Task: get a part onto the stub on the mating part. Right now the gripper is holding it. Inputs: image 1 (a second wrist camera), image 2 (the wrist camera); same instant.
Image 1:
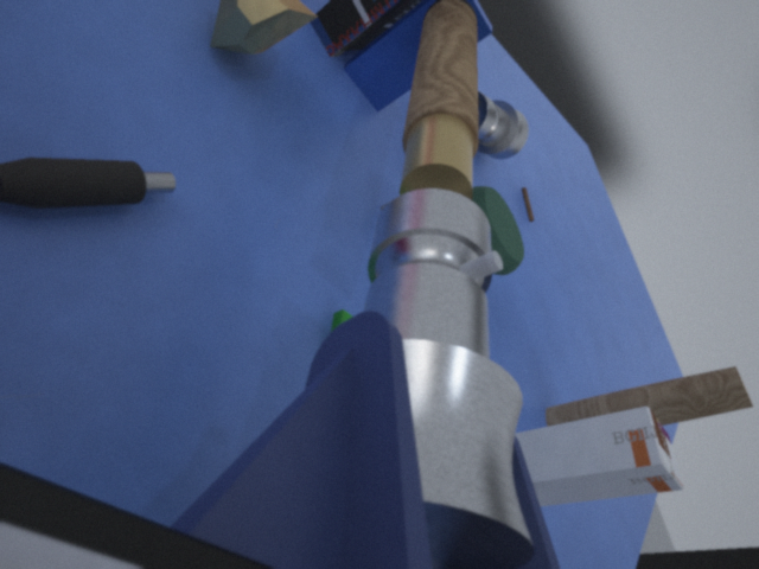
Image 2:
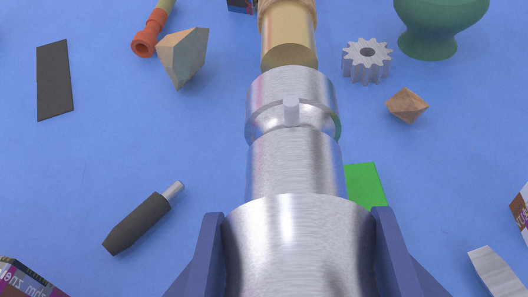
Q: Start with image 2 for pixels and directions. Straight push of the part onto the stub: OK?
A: Yes. It's lined up and straight, so guide it straight on.

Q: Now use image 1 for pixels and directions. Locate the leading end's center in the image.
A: [432, 235]

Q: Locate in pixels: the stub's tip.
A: [435, 194]

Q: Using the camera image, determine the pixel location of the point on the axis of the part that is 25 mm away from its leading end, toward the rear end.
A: [426, 307]

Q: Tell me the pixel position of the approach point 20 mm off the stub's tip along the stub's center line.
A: [431, 241]

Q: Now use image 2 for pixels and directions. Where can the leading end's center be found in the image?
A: [290, 100]

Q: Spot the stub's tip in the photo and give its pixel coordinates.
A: [289, 67]

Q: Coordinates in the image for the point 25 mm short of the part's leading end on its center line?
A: [293, 160]

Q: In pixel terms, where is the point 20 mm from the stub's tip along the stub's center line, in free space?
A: [291, 106]

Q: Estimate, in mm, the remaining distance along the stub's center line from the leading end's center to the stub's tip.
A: 17.3 mm

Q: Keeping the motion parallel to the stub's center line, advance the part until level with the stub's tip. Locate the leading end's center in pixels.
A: [289, 67]

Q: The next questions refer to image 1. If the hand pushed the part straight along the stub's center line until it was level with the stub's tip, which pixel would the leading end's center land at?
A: [435, 194]
